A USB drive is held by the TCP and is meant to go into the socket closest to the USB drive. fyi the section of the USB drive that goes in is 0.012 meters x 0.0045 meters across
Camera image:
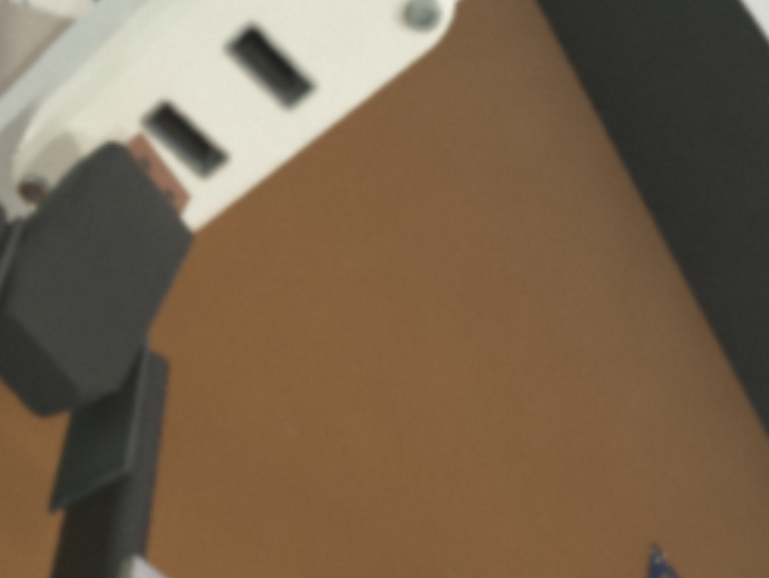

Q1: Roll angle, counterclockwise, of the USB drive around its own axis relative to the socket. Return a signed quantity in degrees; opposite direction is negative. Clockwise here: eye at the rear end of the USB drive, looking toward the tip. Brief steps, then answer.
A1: Across its tip, its midline runs from (129, 137) to (181, 204)
Matched to the socket, that would run from (125, 140) to (185, 202)
So it's rolled about 6° clockwise
=> -6
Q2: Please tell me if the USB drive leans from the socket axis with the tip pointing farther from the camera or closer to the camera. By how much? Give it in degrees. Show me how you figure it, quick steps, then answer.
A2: Tip at (155, 171)
50 mm back along its center line: (30, 357)
If it were straight, that would be at (81, 432)
The difference has a component of 52.7 px closer to the camera
At about 6.71 px/mm, that's 52.7 / 6.71 = 7.9 mm
Its rear end leans asin(7.9 / 50) = 9° that way, so its tip points farther from the camera
=> 9° farther
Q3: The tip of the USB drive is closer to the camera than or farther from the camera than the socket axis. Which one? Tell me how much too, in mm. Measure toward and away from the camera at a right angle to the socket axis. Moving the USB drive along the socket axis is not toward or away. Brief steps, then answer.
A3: Tip at (155, 171), socket at (185, 140)
Gap along the axis ≈ 11.2 mm
Pushed straight in, it lands at (167, 131)
Its miss has a component of 3.6 px closer to the camera
Scale that way ≈ 5.73 px/mm
Offset = 3.6 / 5.73 = 0.6 mm
=> 0.6 mm closer
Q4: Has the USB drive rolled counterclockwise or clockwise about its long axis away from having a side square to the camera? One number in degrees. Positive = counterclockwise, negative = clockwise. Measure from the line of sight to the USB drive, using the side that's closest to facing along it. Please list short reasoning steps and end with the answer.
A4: Across its tip, its midline runs from (129, 137) to (181, 204)
Square to the camera, that would run from (120, 147) to (190, 196)
So it's rolled about 19° clockwise
=> -19
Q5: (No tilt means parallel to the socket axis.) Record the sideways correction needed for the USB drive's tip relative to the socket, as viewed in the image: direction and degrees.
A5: Left, 8°
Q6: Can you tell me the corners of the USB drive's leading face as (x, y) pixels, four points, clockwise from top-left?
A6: (117, 146), (141, 129), (193, 196), (169, 212)
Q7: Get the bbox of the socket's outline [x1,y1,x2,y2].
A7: [142, 101, 227, 177]
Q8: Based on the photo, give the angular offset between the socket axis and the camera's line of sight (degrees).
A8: 32
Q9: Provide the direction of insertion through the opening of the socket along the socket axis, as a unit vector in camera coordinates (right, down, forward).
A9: [0.07, -0.65, 0.75]
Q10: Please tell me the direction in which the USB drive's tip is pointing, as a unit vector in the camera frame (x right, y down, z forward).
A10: [0.16, -0.49, 0.86]
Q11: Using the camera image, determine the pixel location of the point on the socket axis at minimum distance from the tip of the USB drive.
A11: (175, 181)
